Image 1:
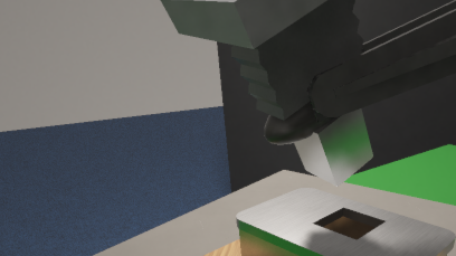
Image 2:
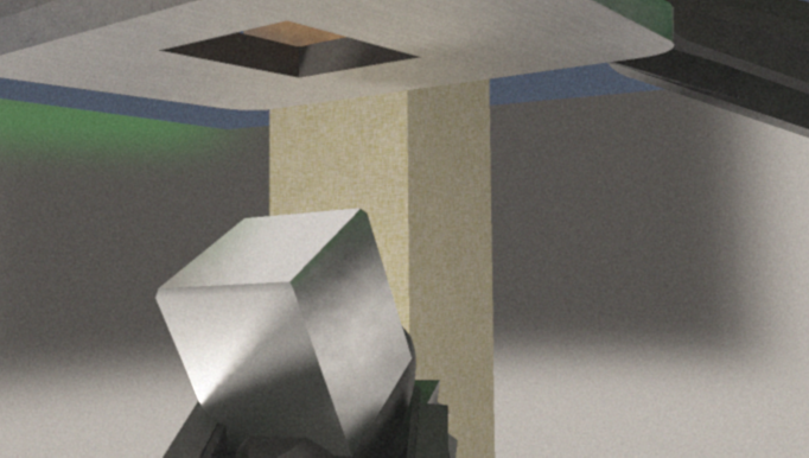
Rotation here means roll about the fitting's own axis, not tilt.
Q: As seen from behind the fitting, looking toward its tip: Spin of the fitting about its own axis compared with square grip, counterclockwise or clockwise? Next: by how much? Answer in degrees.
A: Counterclockwise, 19°
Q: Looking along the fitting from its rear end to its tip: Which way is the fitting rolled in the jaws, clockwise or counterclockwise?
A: Counterclockwise
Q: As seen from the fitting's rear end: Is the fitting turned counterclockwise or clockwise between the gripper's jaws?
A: Counterclockwise
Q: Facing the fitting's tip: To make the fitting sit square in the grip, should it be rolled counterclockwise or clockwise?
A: Counterclockwise
